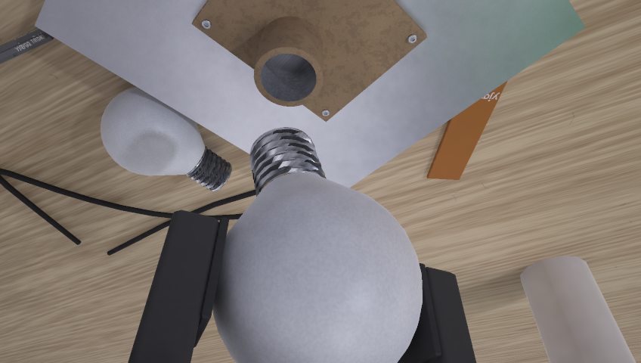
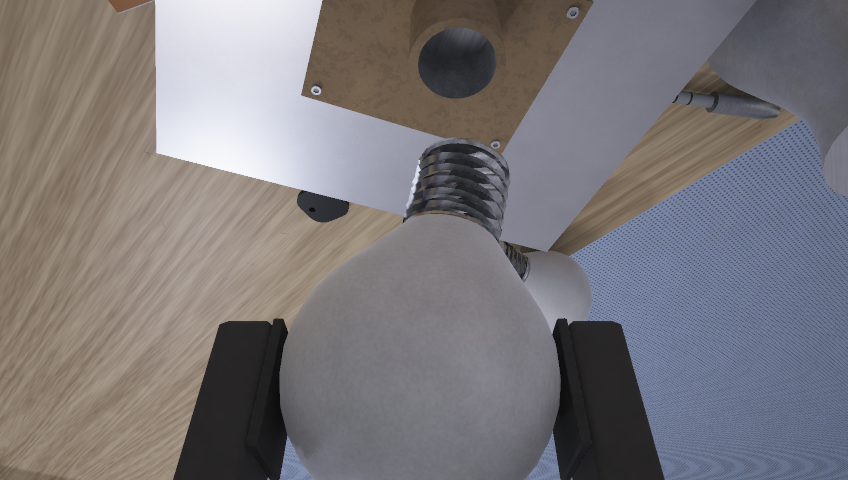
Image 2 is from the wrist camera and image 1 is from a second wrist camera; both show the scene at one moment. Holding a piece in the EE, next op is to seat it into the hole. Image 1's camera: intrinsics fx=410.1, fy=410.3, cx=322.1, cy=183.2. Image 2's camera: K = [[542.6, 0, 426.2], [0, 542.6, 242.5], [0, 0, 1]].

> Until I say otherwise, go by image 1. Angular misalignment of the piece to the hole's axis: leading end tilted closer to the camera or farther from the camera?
farther

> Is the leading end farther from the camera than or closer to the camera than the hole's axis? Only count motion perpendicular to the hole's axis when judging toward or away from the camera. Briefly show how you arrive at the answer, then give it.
Image 1: leading end at (281, 152), hole at (288, 78)
Image 2: leading end at (464, 168), hole at (457, 65)
Let g be the gap along the axis, d the offset away from image 1's camera, and s the offset to the right in image 1
s ≈ 0.0 mm
In image 1 it looks 27.8 mm out along the axis: 0.56 g + 0.83 d = 27.8
In image 2 it looks 27.2 mm out along the axis: 0.52 g - 0.85 d + 0.13 s = 27.2
Solving: g = 50.9 mm, d = -0.9 mm
So: closer

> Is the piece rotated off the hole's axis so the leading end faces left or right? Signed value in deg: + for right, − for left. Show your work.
Leading end at (281, 152)
50 mm back along its center line: (309, 256)
If it were straight, that would be at (271, 264)
The difference has a component of 36.8 px right
At about 3.27 px/mm, that's 36.8 / 3.27 = 11.3 mm
Its tail end leans asin(11.3 / 50) = 13° that way, so its leading end points left
So: -13
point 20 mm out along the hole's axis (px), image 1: (286, 104)
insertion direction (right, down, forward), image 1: [0.00, -0.74, 0.67]
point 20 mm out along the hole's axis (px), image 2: (459, 99)
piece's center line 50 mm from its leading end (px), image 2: (429, 332)
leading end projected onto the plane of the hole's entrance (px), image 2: (457, 67)
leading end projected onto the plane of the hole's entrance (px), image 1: (288, 77)
